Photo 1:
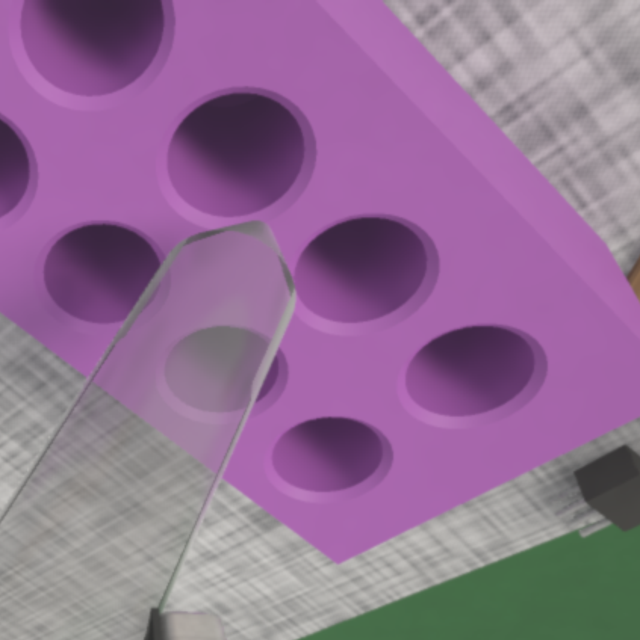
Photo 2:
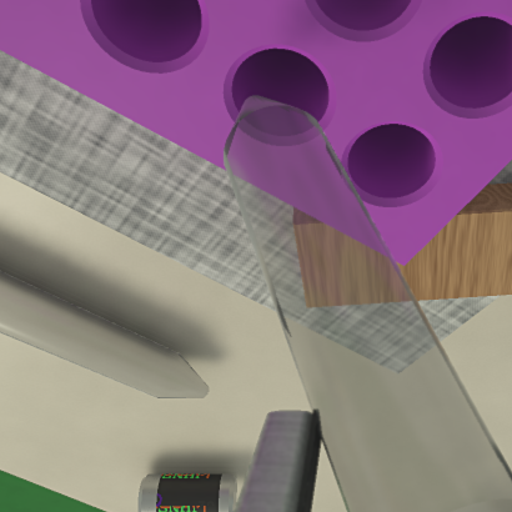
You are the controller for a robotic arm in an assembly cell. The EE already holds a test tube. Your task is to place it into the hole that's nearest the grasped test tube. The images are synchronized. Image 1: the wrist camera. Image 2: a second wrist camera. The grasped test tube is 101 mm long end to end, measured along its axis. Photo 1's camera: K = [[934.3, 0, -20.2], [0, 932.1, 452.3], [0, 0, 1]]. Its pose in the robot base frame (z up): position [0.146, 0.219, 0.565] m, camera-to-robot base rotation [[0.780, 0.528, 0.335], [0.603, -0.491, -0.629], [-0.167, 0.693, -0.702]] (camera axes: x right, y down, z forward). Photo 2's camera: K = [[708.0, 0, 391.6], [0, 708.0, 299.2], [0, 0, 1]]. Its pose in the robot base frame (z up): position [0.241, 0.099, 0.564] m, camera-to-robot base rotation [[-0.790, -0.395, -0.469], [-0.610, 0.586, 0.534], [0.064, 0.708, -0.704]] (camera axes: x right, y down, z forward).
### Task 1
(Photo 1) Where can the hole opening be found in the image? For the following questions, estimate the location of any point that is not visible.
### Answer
(234, 162)
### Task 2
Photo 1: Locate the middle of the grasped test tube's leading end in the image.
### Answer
(256, 234)
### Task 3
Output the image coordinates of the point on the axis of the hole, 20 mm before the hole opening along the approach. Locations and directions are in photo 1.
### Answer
(237, 227)
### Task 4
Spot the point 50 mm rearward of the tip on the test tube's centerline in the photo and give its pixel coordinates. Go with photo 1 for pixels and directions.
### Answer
(152, 427)
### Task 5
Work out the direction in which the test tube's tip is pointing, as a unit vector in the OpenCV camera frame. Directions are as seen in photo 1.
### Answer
[0.44, -0.62, 0.65]
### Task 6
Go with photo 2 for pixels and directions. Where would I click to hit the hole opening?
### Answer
(280, 98)
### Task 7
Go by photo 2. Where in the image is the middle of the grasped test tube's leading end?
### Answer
(255, 106)
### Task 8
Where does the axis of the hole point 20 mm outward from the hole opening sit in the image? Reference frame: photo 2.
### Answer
(275, 147)
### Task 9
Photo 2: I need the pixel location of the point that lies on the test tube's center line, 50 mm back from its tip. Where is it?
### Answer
(324, 261)
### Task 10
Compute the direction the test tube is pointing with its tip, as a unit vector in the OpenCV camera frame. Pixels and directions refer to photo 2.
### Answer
[-0.35, -0.67, 0.65]
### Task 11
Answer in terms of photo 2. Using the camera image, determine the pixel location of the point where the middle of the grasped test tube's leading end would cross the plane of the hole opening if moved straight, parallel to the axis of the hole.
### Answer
(259, 76)
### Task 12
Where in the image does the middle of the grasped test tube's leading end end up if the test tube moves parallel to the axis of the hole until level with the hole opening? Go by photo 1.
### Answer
(253, 194)
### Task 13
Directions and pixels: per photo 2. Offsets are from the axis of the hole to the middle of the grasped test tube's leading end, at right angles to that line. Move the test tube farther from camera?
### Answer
Yes
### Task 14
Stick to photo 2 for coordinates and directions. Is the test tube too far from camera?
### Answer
No
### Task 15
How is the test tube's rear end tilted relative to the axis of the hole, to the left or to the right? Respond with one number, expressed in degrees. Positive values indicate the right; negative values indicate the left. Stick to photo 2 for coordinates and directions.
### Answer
16
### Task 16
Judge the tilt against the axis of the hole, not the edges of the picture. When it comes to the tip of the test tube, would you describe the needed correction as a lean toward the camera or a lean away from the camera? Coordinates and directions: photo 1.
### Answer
Toward
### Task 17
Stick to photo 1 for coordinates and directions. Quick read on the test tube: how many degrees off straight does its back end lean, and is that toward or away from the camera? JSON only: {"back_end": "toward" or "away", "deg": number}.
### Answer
{"back_end": "toward", "deg": 5}
